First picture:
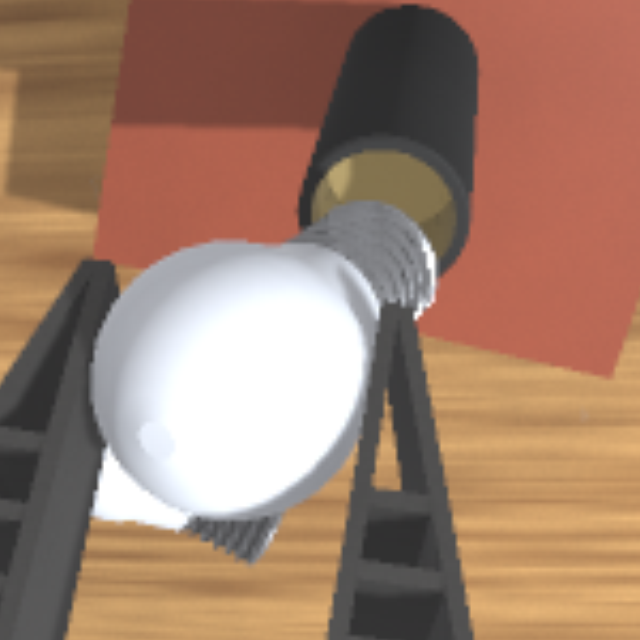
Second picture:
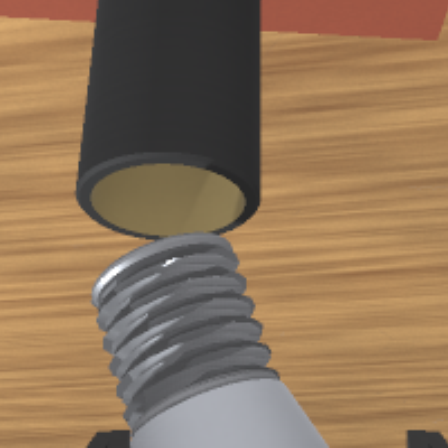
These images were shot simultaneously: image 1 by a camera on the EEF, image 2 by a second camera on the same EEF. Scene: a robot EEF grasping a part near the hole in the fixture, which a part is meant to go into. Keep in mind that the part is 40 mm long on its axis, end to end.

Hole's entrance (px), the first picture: [383, 217]
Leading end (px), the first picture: [376, 263]
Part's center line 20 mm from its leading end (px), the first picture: [281, 340]
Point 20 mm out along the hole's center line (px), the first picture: [365, 308]
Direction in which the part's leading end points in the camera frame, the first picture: [0.47, -0.36, 0.81]
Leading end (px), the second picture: [161, 268]
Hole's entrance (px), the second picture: [168, 201]
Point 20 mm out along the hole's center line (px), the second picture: [155, 414]
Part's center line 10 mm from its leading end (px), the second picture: [194, 372]
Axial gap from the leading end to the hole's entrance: 7.5 mm
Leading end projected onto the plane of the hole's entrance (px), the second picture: [166, 194]
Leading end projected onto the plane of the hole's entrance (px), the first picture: [382, 231]

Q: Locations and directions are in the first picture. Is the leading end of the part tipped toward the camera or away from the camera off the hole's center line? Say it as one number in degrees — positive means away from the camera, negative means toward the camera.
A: 1

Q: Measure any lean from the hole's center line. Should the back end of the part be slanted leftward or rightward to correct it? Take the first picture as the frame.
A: It should be slanted rightward.

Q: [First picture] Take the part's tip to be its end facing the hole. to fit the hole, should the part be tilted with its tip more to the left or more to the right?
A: left

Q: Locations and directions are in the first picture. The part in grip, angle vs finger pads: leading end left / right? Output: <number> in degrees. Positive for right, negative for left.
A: 20

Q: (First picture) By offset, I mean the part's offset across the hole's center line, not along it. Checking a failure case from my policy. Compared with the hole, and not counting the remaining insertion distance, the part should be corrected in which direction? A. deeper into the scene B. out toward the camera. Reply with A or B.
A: B
